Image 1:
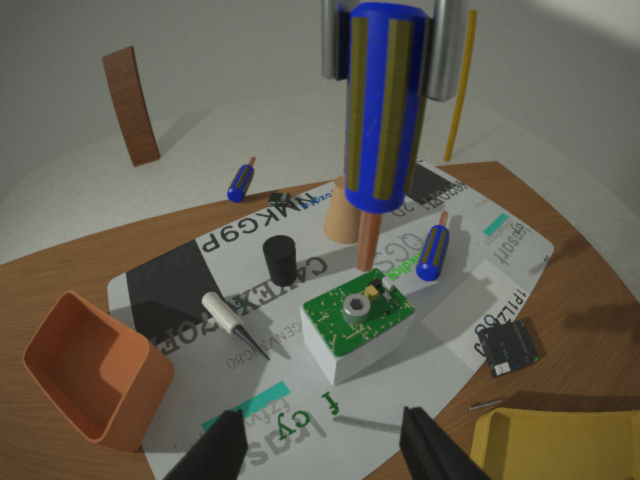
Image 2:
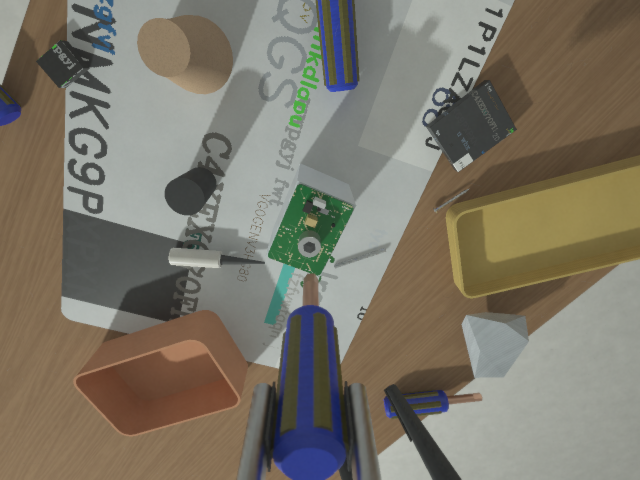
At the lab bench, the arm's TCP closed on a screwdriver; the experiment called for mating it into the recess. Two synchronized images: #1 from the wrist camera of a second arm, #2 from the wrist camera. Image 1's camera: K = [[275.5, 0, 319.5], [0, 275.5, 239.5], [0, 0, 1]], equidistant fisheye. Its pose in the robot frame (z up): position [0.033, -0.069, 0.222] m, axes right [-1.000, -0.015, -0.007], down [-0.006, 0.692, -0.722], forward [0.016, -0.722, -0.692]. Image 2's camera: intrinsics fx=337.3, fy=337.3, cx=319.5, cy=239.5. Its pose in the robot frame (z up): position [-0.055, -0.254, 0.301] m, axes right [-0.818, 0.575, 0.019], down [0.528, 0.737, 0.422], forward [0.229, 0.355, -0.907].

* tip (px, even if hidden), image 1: (364, 266)
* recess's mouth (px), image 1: (357, 304)
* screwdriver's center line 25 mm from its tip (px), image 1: (369, 230)
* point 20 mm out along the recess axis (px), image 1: (360, 285)
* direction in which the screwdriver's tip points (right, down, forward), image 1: [0.01, 0.72, 0.70]
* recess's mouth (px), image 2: (309, 247)
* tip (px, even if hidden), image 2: (310, 278)
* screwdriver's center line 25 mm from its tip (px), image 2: (310, 301)
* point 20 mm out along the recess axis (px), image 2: (309, 260)
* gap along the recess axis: 40 mm
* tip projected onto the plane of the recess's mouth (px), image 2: (311, 250)
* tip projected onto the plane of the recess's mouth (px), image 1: (356, 307)

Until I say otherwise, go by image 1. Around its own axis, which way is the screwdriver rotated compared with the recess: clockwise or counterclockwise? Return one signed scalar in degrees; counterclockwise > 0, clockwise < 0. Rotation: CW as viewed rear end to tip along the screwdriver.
+23

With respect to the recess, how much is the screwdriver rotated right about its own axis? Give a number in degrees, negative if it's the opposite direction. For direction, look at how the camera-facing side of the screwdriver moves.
+23

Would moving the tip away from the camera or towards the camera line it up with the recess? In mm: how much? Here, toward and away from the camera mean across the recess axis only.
3 mm away

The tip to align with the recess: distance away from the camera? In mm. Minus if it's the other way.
+3

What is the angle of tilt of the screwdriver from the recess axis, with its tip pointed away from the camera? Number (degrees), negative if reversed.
0

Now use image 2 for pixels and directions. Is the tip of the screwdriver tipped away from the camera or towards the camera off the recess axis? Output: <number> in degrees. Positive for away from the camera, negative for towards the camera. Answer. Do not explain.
0

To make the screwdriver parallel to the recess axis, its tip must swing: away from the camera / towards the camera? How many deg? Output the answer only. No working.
0°
